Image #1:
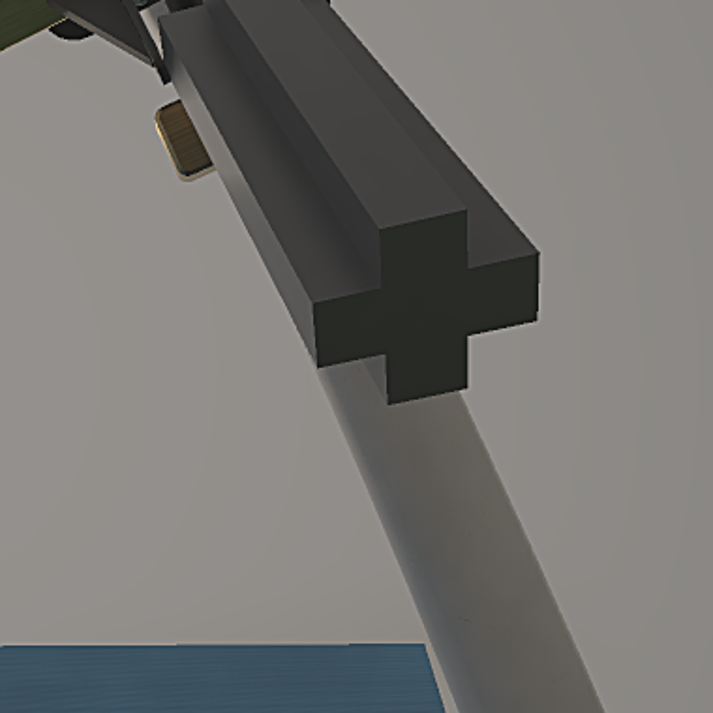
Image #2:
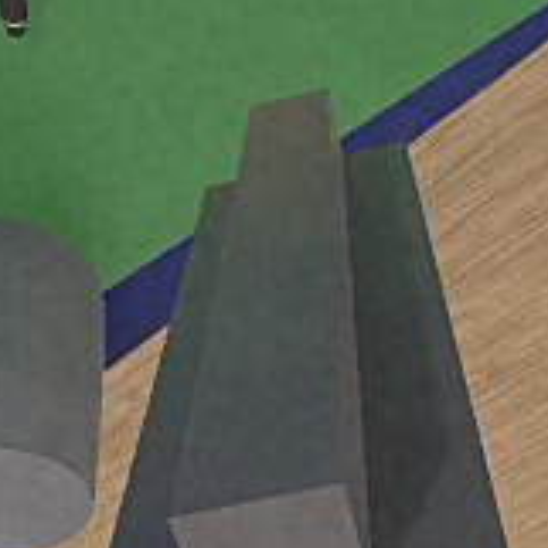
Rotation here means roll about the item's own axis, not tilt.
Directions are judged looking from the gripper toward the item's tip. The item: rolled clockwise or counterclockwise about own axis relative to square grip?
counterclockwise
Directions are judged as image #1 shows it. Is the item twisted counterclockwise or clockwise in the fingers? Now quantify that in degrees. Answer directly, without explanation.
clockwise, 14°
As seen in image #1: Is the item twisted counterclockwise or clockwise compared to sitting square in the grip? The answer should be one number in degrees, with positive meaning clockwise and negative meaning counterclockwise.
14
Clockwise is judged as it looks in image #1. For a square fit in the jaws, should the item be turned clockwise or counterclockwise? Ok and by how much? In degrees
counterclockwise, 14°
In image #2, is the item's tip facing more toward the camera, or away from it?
away
